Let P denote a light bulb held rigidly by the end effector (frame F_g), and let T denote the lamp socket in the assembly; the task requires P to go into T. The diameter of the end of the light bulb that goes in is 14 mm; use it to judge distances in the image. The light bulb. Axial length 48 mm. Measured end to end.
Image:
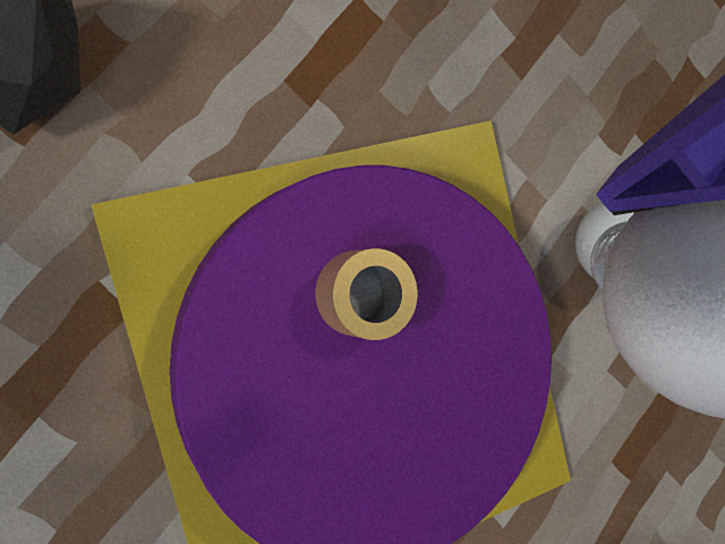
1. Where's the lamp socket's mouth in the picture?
(376, 294)
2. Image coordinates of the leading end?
(628, 260)
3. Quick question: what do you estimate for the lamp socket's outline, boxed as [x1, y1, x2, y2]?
[349, 265, 402, 322]
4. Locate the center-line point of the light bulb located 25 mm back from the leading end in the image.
(705, 283)
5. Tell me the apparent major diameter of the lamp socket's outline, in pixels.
57 px
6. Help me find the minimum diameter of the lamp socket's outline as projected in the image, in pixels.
53 px
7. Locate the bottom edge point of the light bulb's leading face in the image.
(625, 298)
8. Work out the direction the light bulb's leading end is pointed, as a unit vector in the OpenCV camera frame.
[-0.03, -0.16, 0.99]
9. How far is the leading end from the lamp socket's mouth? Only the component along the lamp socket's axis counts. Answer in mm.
74 mm
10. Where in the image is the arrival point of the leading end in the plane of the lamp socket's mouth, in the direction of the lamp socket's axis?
(429, 266)
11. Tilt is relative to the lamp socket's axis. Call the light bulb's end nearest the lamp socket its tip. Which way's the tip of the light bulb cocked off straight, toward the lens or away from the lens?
Away
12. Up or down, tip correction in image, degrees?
Down 9°
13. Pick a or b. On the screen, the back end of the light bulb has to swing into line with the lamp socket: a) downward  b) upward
b
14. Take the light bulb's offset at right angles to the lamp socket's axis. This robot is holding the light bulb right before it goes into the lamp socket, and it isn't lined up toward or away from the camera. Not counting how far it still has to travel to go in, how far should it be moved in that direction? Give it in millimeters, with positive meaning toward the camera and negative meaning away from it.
+16 mm
